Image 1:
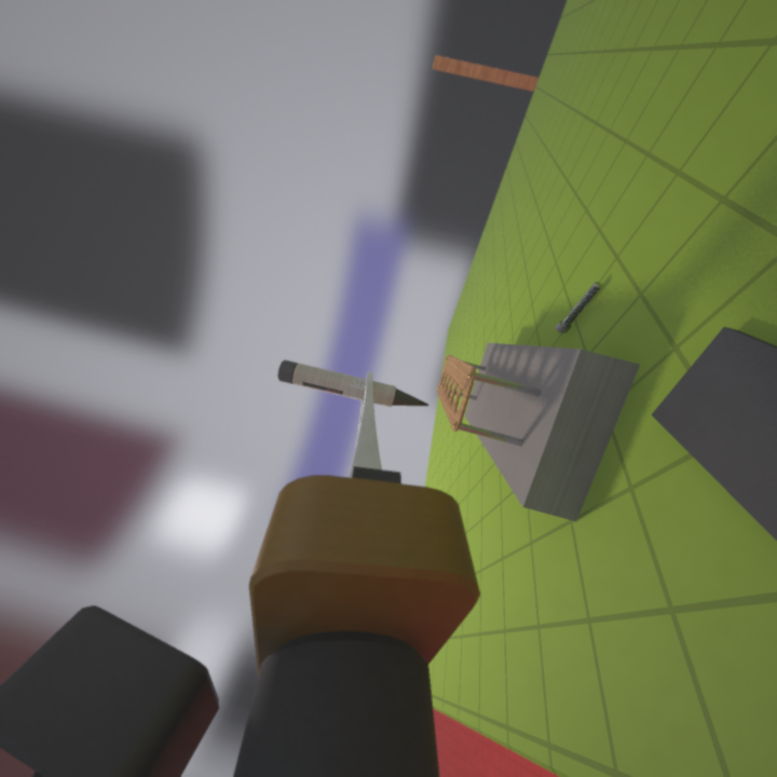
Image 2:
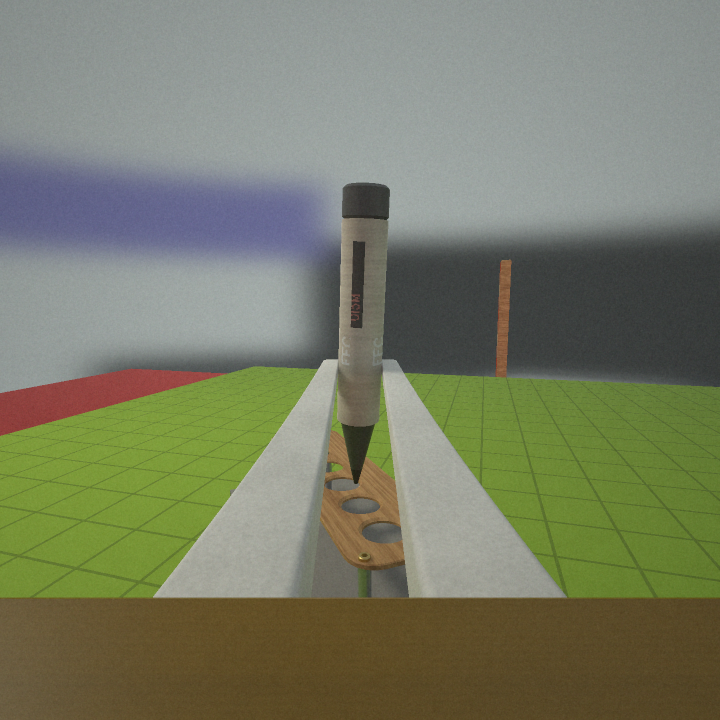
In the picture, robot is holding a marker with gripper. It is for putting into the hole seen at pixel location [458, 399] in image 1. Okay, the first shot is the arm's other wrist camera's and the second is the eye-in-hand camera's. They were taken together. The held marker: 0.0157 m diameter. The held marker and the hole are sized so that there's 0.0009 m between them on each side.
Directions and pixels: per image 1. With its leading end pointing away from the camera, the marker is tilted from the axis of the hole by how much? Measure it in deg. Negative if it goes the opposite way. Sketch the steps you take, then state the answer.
If it were straight, the marker would be seen about 84° from end-on
It's seen about 78° from end-on
Its back end leans 84 - 78 = 6° closer to the camera, so its leading end points farther from the camera
Answer: 6
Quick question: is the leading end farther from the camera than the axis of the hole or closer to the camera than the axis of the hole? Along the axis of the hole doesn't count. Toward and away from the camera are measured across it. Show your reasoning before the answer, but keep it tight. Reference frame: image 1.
Image 1: leading end at (428, 405), hole at (458, 399)
Image 2: leading end at (355, 482), hole at (384, 529)
Let g be the gap along the axis, d the offset away from image 1's camera, and s the offset downward in image 1
s ≈ 9.2 mm
In image 1 it looks 19.8 mm out along the axis: 0.98 g + 0.19 d = 19.8
In image 2 it looks -11.0 mm across the axis (right is positive): -0.58 d - 0.81 s = -11.0
Solving: g = 19.0 mm, d = 6.1 mm
Answer: farther
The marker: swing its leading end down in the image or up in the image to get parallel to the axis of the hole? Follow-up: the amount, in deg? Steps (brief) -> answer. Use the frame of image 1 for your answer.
Leading end at (428, 405)
50 mm back along its center line: (361, 389)
If it were straight, that would be at (362, 387)
The difference has a component of 1.6 px down in the image
At about 1.38 px/mm, that's 1.6 / 1.38 = 1.2 mm
Its back end leans asin(1.2 / 50) = 1° that way, so its leading end points up in the image
Answer: down, 1°
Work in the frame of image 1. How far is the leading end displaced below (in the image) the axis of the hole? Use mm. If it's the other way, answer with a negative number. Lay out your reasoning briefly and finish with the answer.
Leading end at (428, 405), hole at (458, 399)
Gap along the axis ≈ 19.1 mm
Pushed straight in, it lands at (454, 411)
Its miss has a component of 12.9 px down in the image
Scale that way ≈ 1.4 px/mm
Offset = 12.9 / 1.4 = 9.2 mm
Answer: 9.2
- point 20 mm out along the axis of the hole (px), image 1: (431, 392)
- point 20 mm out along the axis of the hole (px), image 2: (384, 480)
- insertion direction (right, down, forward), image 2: [0.00, 0.99, 0.13]
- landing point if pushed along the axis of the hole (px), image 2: (356, 529)
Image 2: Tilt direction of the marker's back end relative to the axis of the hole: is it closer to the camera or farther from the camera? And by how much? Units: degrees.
closer, 6°
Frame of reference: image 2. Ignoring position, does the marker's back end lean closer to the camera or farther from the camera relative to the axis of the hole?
closer
